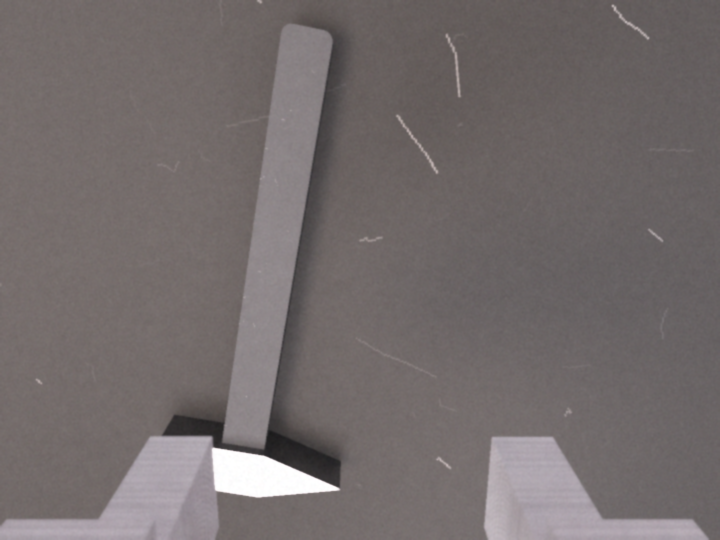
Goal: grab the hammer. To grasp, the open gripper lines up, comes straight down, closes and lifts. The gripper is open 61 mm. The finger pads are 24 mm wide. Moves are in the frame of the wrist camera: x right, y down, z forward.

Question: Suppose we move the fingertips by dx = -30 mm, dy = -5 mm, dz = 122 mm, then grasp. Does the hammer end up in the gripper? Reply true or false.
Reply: true
